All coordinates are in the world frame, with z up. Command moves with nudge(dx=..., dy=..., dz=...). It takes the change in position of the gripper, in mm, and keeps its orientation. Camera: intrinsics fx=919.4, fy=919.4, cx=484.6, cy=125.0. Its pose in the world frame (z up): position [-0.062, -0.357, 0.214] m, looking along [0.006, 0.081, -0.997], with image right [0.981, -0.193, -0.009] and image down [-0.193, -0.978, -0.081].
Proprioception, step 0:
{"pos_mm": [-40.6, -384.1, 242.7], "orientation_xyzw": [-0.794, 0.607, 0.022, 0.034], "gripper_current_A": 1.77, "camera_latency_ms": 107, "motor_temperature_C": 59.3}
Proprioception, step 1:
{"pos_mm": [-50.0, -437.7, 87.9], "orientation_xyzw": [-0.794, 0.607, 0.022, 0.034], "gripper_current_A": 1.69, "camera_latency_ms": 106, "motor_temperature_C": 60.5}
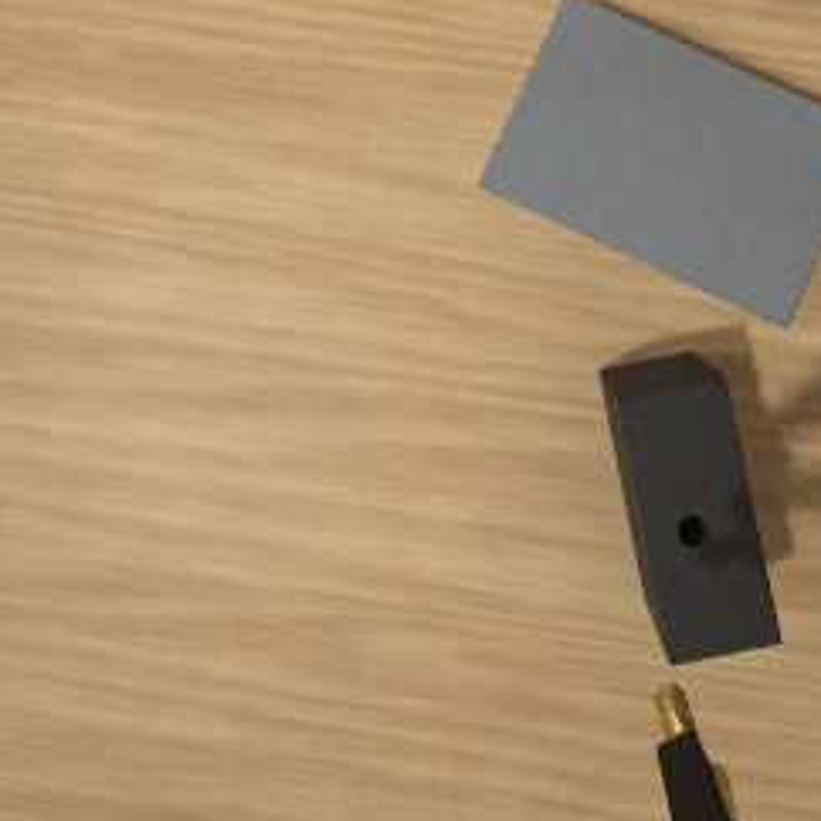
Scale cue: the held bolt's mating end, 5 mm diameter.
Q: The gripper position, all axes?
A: [-50.0, -437.7, 87.9]
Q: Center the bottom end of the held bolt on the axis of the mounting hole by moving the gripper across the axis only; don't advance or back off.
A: nudge(dx=13.8, dy=9.2, dz=0.0)
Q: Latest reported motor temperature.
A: 60.5 C
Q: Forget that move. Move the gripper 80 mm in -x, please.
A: nudge(dx=-80.0, dy=0.0, dz=0.0)
